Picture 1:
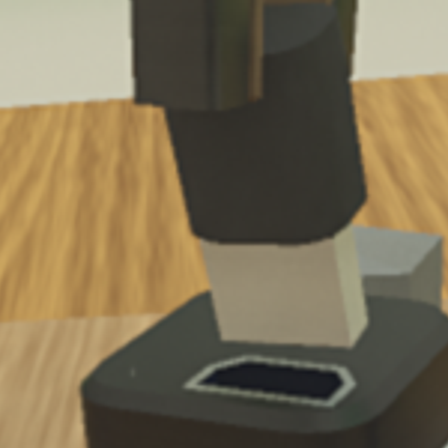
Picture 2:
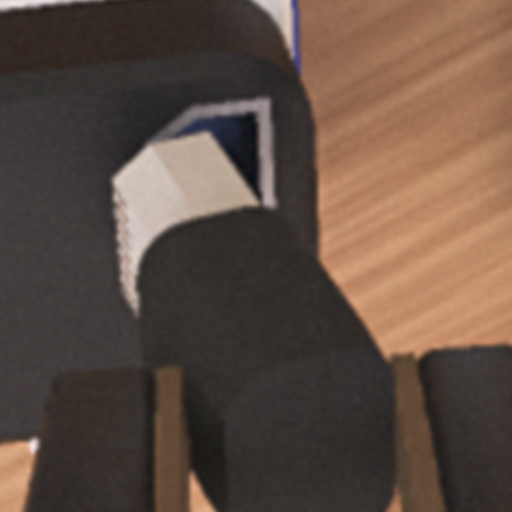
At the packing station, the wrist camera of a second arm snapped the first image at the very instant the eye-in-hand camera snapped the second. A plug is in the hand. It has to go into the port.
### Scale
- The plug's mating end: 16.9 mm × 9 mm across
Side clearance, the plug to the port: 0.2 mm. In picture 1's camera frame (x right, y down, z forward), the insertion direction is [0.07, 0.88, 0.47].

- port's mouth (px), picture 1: (276, 379)
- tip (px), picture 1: (300, 325)
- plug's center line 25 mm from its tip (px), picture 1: (262, 129)
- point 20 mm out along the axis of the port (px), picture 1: (268, 215)
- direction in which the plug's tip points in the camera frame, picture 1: [0.21, 0.78, 0.59]
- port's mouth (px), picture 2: (212, 199)
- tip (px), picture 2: (164, 222)
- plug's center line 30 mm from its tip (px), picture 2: (283, 411)
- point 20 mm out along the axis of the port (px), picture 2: (243, 312)
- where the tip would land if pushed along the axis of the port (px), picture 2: (158, 194)
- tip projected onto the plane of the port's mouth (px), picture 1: (301, 365)
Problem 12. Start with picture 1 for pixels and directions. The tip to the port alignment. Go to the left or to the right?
left
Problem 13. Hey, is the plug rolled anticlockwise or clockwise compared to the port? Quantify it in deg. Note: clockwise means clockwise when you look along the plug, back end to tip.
anticlockwise, 0.4°
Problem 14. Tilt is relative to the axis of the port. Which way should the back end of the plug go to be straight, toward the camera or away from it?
Away from the camera, by 9.2°.
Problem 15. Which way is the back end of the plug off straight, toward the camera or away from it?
Toward the camera, by 9.2°.
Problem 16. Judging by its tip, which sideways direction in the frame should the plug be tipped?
Left
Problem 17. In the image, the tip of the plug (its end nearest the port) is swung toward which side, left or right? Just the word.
right
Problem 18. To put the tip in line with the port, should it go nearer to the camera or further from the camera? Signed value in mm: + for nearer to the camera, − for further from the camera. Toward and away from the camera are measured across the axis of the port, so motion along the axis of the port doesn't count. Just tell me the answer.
4.0
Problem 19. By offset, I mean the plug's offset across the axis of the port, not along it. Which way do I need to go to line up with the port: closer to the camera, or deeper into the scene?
Closer to the camera.
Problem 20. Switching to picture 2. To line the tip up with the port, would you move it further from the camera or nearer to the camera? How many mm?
further, 1.9 mm
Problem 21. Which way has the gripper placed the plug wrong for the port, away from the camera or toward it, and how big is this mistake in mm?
Toward the camera, 1.9 mm.
